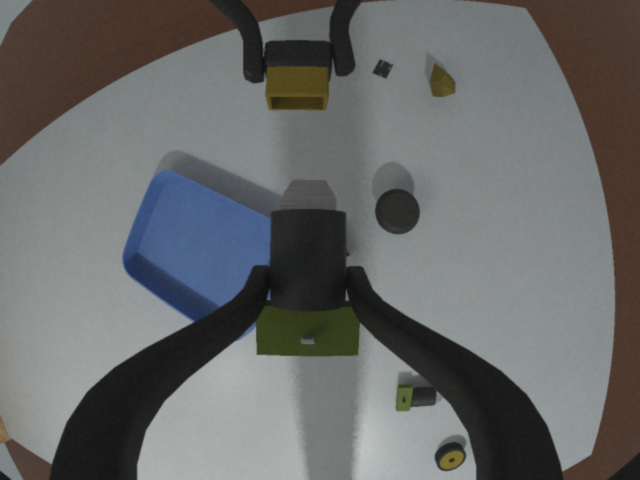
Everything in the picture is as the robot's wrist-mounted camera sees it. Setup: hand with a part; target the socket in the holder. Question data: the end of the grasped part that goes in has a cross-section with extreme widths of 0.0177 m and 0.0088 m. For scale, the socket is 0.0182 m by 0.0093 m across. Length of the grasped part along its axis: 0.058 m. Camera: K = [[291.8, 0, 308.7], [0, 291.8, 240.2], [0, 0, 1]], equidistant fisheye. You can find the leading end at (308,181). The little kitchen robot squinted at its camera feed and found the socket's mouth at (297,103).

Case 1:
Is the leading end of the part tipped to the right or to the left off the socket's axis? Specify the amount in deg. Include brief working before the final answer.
Leading end at (308,181)
50 mm back along its center line: (307,330)
If it were straight, that would be at (307,330)
The difference has a component of 0.0 px to the right
At about 2.96 px/mm, that's 0.0 / 2.96 = 0.0 mm
Its rear end leans asin(0.0 / 50) = 0° that way
So: 0°
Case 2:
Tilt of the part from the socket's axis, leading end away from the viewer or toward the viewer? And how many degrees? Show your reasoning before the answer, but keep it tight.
If it were straight, the part would be seen about 78° from end-on
It's seen about 78° from end-on
Its rear end leans 78 - 78 = 0°
So: 0°
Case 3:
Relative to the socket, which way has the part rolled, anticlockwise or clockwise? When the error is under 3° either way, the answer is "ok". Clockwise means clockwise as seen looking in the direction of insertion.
ok
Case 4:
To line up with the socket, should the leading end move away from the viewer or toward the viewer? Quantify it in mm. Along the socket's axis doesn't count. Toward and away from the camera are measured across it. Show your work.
Leading end at (308,181), socket at (297,103)
Gap along the axis ≈ 27.6 mm
Pushed straight in, it lands at (309,107)
Its miss has a component of 4.2 px away from the viewer
Scale that way ≈ 1.26 px/mm
Offset = 4.2 / 1.26 = 3.3 mm
So: Toward, 3.3 mm
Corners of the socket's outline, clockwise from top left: (269,97), (324,97), (322,109), (272,109)
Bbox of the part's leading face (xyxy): [292, 179, 325, 183]
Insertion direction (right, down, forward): [0.01, -1.00, 0.01]
